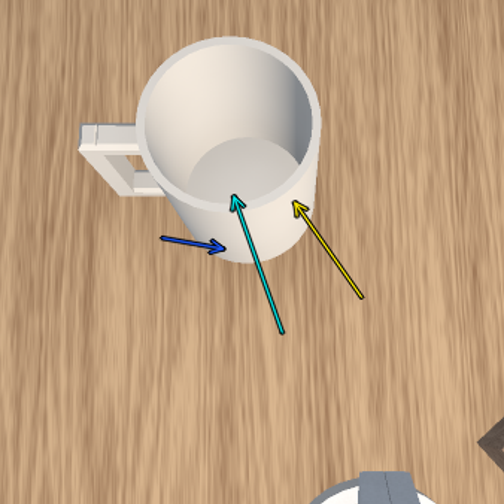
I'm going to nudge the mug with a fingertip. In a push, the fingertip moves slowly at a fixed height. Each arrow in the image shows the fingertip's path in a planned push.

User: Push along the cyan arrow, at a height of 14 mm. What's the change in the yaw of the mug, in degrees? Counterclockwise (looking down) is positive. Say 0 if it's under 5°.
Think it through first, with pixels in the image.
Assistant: The push goes from (282, 332) to (234, 196).
In the image, it goes mostly up.
The center of mass is at (227, 170). Projected to the push's height, it's at (233, 189).
The push's line passes through the center of mass.
Pushing up, through the center of mass, slides it with almost no turn.
Answer: 0
